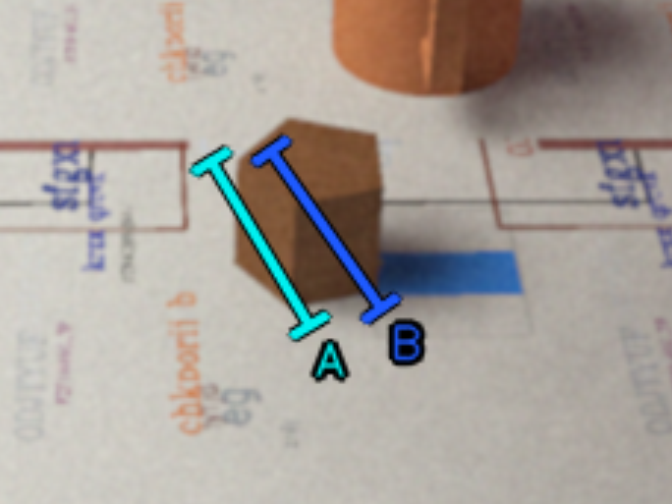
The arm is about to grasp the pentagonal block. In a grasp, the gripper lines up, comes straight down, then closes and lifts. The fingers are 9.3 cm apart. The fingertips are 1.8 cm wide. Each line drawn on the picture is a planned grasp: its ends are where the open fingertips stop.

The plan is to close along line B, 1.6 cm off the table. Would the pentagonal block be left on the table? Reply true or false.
false
